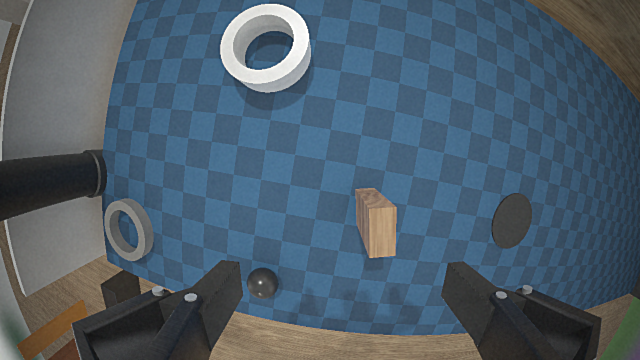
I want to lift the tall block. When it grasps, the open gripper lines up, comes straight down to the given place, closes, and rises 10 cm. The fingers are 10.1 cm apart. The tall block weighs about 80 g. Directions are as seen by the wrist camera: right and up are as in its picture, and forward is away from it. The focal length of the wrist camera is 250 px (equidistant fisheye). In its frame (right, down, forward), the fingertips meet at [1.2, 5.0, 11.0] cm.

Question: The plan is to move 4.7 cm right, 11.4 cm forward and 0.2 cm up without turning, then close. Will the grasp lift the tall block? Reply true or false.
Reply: true

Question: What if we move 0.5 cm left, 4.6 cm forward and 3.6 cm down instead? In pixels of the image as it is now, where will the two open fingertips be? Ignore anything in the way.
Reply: [258, 301] and [402, 303]

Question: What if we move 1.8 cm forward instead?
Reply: [250, 268] and [430, 269]
